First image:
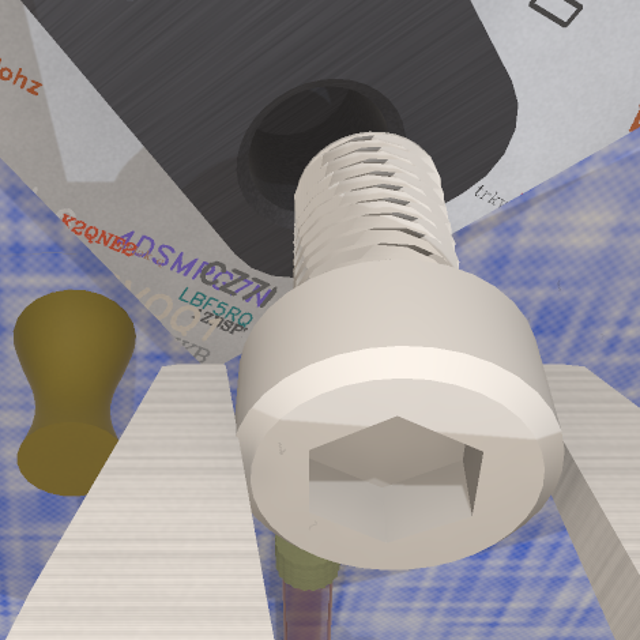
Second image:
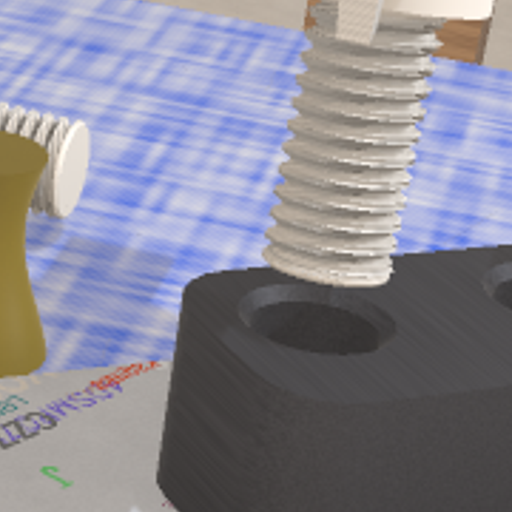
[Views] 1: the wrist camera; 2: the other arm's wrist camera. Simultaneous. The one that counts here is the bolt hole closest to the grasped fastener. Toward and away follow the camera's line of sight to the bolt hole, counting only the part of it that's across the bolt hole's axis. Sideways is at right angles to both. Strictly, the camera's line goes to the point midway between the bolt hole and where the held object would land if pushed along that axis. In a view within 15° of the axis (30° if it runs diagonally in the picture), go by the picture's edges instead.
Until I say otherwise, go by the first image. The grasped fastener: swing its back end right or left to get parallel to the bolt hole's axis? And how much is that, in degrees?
right, 8.3°
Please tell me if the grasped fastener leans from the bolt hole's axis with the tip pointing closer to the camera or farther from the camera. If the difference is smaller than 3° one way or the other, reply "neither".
farther
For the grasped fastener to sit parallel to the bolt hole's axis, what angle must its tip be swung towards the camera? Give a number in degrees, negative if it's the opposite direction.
4.9
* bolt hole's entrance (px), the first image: (320, 159)
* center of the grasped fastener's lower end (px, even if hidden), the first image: (366, 194)
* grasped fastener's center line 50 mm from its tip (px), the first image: (388, 449)
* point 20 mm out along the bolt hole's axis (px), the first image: (347, 235)
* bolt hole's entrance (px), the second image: (317, 318)
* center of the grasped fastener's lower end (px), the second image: (325, 268)
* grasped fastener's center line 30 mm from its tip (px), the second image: (367, 62)
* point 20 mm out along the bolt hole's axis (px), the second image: (340, 194)
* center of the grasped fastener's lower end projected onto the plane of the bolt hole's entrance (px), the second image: (313, 330)
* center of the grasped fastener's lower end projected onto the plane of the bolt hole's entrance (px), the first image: (351, 158)
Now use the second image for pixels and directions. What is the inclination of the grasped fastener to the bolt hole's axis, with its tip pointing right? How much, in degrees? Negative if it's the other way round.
-1.2
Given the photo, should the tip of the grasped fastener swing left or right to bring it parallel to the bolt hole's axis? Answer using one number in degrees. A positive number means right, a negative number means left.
1.2
